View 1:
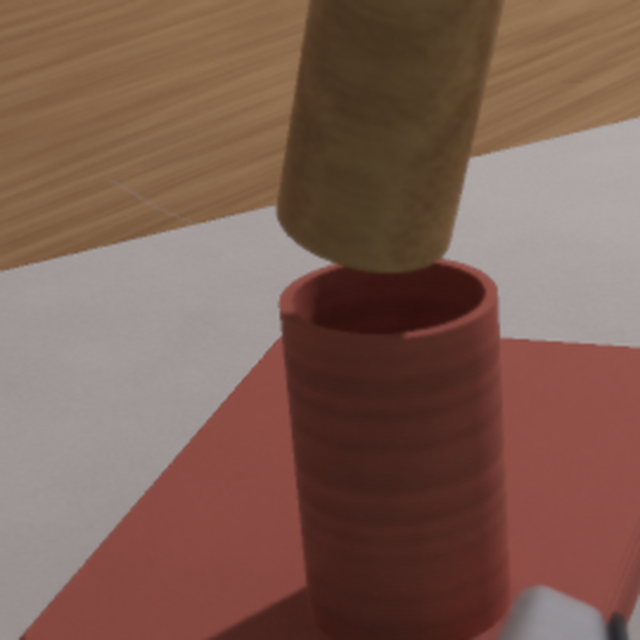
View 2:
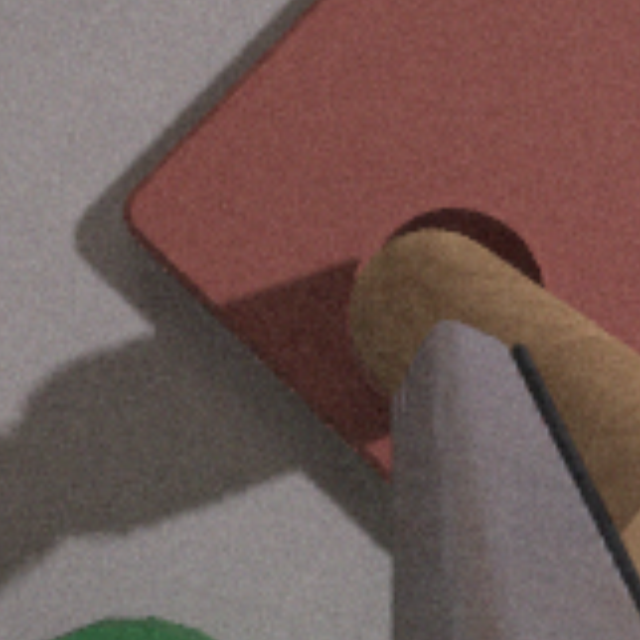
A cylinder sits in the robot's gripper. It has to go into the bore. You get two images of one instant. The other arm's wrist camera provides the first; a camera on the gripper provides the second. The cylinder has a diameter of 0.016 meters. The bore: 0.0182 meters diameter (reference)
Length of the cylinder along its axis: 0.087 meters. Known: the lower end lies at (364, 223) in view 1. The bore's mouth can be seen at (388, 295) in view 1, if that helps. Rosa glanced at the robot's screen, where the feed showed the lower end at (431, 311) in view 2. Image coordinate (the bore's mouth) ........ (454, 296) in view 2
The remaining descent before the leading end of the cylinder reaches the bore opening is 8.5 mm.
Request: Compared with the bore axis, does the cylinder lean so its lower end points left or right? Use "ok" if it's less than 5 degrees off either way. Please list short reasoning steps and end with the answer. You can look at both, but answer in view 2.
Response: Lower end at (431, 311)
50 mm back along its center line: (564, 437)
If it were straight, that would be at (476, 249)
The difference has a component of 87.2 px right
At about 13.83 px/mm, that's 87.2 / 13.83 = 6.3 mm
Its upper end leans asin(6.3 / 50) = 7° that way, so its lower end points left
Answer: Left
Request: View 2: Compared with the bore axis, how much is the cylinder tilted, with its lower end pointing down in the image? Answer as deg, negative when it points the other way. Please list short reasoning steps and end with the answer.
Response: Lower end at (431, 311)
50 mm back along its center line: (564, 437)
If it were straight, that would be at (476, 249)
The difference has a component of 186.4 px down in the image
At about 13.86 px/mm, that's 186.4 / 13.86 = 13.4 mm
Its upper end leans asin(13.4 / 50) = 16° that way, so its lower end points up in the image
Answer: -16
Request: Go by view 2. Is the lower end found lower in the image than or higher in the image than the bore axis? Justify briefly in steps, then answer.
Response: Lower end at (431, 311), bore at (454, 296)
Gap along the axis ≈ 8.5 mm
Pushed straight in, it lands at (425, 319)
Its miss has a component of 22.3 px down in the image
Scale that way ≈ 9.89 px/mm
Offset = 22.3 / 9.89 = 2.3 mm
Answer: Lower
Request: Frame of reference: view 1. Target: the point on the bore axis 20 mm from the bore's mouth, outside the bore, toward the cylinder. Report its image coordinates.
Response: (374, 86)
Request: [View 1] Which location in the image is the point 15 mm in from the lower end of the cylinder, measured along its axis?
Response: (392, 74)
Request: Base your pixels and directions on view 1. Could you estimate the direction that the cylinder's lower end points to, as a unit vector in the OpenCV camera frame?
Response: [-0.23, 0.75, 0.62]
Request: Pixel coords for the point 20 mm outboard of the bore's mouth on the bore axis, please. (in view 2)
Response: (471, 275)
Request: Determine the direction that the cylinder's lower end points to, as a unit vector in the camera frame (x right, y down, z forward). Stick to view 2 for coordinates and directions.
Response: [-0.09, -0.12, 0.99]
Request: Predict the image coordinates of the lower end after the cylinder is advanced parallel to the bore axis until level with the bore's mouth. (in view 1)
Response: (370, 310)
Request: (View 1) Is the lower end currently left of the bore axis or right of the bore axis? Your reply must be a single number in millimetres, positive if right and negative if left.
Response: -1.8
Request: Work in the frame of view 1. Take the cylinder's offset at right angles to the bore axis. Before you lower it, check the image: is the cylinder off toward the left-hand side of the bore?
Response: Yes
